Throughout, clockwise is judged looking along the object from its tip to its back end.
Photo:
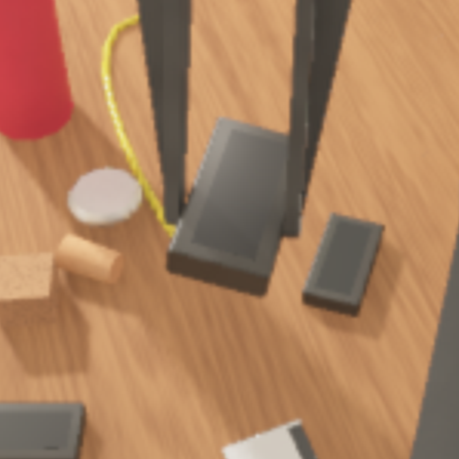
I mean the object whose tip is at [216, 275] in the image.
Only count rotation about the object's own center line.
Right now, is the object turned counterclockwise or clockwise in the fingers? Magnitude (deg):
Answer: Clockwise, 9°

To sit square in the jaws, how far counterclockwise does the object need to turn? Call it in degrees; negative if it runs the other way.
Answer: 9
